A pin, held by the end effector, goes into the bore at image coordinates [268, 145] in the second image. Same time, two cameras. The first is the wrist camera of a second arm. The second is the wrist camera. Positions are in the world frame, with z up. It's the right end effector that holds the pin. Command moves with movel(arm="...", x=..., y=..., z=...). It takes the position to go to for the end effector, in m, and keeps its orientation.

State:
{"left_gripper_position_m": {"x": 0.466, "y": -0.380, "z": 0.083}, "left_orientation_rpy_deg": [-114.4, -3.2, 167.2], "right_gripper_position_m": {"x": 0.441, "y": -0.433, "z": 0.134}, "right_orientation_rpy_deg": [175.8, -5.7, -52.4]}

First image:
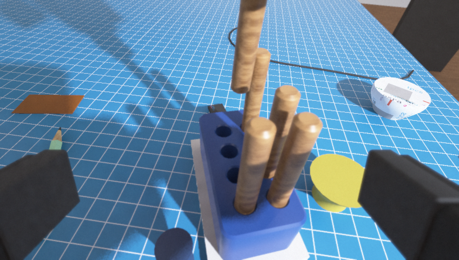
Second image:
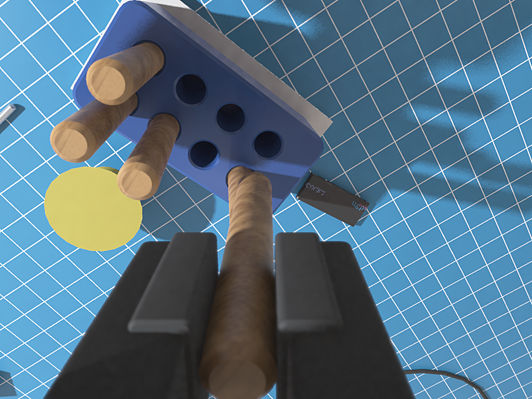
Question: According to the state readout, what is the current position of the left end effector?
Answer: {"x": 0.466, "y": -0.380, "z": 0.083}
